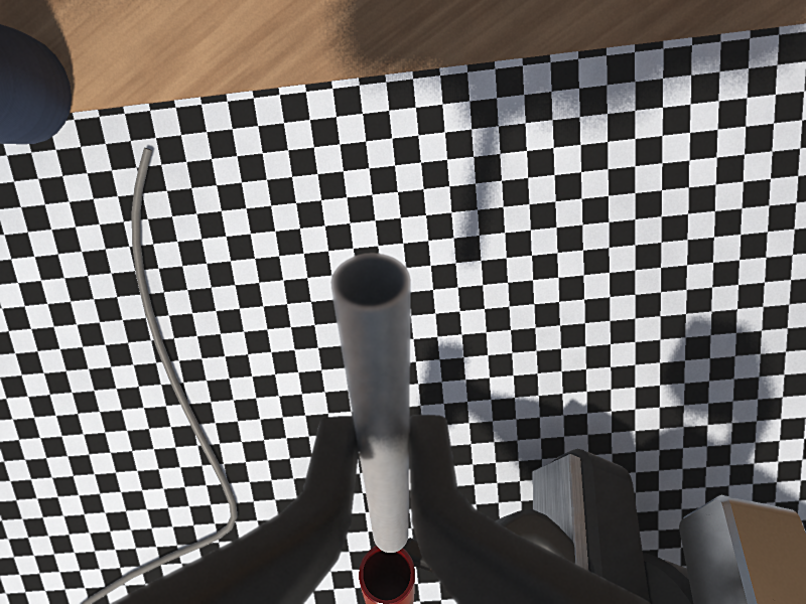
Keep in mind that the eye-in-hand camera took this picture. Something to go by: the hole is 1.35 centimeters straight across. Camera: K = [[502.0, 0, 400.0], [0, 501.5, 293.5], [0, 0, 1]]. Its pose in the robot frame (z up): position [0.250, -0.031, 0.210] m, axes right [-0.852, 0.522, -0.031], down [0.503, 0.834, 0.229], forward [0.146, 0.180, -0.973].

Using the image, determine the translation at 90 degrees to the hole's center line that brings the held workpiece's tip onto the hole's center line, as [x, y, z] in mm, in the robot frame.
[1.9, -0.4, 1.0]
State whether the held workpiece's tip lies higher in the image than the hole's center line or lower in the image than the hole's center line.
Higher
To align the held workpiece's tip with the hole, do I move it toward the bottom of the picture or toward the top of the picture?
Down
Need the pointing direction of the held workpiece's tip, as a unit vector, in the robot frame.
[0.43, 0.69, -0.57]
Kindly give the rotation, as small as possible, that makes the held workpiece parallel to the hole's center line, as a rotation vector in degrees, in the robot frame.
[0, 0, 0]
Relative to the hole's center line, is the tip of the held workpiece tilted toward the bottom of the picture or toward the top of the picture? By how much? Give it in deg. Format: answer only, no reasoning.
0 degrees
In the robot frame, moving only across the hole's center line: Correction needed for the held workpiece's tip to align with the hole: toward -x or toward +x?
+x
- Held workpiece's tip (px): [390, 533]
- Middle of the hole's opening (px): [386, 572]
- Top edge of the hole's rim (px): [387, 546]
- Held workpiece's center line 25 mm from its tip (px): [387, 494]
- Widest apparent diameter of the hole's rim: 53 px
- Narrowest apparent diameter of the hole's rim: 48 px
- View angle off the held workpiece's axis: 16 degrees
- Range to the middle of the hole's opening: 16.2 cm
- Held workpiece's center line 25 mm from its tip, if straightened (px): [387, 494]
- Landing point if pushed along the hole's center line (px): [393, 568]
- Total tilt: 0 degrees
